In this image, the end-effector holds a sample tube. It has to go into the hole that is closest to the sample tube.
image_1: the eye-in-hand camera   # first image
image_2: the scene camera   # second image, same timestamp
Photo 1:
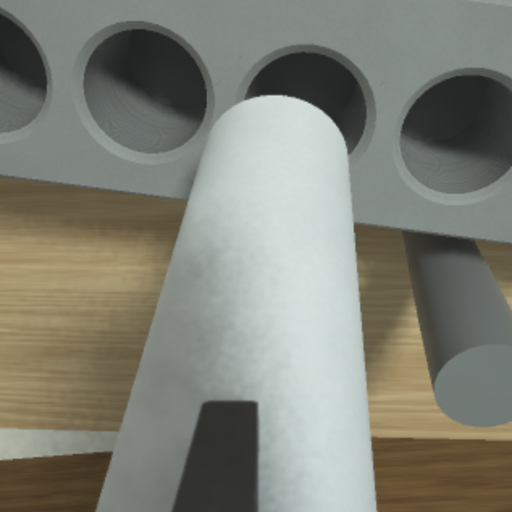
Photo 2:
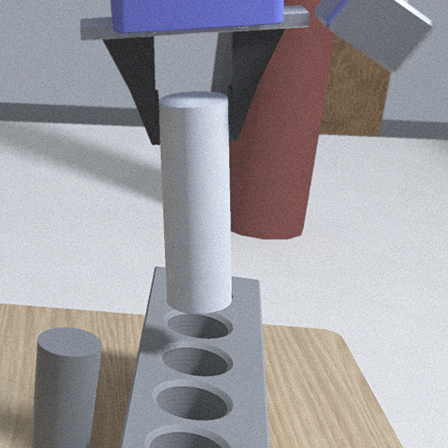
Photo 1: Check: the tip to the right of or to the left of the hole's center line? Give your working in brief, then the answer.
Tip at (276, 160), hole at (304, 118)
Gap along the axis ≈ 24.5 mm
Pushed straight in, it lands at (282, 122)
Its miss has a component of 20.9 px to the left
Scale that way ≈ 4.42 px/mm
Offset = 20.9 / 4.42 = 4.7 mm
=> Left
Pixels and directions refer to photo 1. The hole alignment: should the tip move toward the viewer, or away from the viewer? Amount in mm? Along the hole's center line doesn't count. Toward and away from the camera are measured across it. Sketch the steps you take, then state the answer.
Photo 1: tip at (276, 160), hole at (304, 118)
Photo 2: tip at (199, 301), hole at (195, 358)
Let g be the gap along the axis, d the offset away from photo 1's camera, and s the offset to the right in photo 1
s ≈ -4.7 mm
In photo 1 it looks 8.3 mm out along the axis: 0.29 g + 0.96 d + 0.05 s = 8.3
In photo 2 it looks 24.0 mm out along the axis: 0.89 g - 0.02 d - 0.45 s = 24.0
Solving: g = 24.6 mm, d = 1.5 mm
=> Toward, 1.5 mm
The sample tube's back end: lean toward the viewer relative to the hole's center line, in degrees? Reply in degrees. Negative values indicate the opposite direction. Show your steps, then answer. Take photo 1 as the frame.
Tip at (276, 160)
50 mm back along its center line: (256, 352)
If it were straight, that would be at (251, 305)
The difference has a component of 48.3 px away from the viewer
At about 6.45 px/mm, that's 48.3 / 6.45 = 7.5 mm
Its back end leans asin(7.5 / 50) = 9° that way, so its tip points toward the viewer
=> -9
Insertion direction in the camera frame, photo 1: [0.05, -0.49, 0.87]
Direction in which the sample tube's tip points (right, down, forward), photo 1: [0.04, -0.61, 0.79]
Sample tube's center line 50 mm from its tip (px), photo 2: (195, 191)
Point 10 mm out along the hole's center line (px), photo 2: (198, 337)
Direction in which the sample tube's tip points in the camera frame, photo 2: [0.08, 0.94, 0.34]
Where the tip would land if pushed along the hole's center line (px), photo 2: (192, 352)
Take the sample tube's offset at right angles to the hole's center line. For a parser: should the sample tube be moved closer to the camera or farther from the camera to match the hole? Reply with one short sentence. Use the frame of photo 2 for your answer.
It should be moved closer to the camera.
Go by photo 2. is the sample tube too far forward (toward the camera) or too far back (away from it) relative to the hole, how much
too far back, 4.7 mm
